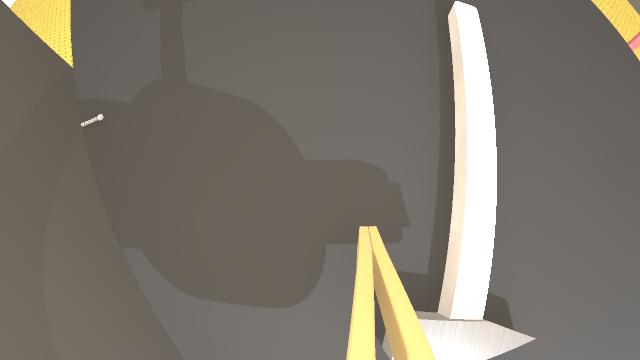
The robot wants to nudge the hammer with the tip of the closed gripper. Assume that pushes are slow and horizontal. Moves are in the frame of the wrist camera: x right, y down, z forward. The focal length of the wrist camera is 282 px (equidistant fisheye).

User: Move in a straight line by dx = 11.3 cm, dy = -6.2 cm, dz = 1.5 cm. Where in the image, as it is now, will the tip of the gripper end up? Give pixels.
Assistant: (518, 133)

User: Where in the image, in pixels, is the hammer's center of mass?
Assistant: (459, 305)

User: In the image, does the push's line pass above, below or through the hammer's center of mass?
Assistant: Above it

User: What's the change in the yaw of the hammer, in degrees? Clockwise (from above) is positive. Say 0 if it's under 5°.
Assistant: 28
